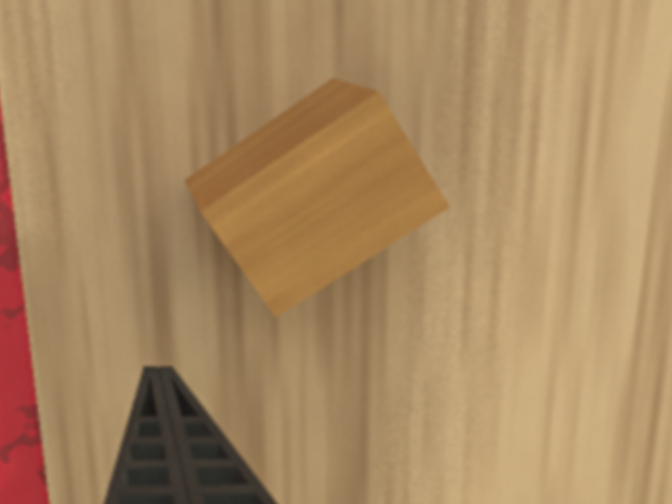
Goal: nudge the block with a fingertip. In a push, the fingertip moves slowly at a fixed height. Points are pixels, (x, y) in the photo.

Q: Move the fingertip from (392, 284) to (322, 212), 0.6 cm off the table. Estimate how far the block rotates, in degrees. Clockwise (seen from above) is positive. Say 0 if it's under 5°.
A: 0
